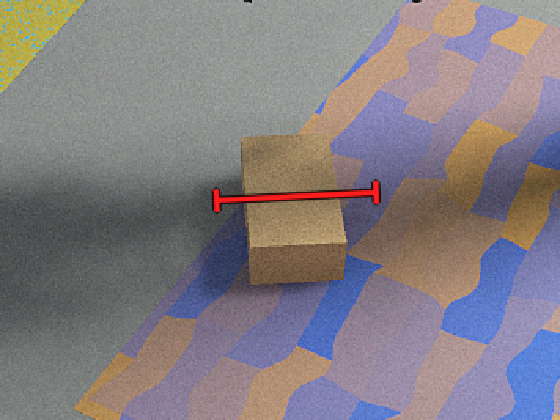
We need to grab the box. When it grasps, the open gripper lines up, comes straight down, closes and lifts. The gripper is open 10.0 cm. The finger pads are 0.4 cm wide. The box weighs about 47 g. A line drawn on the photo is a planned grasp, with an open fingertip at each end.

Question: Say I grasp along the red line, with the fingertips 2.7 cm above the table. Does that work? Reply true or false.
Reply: true
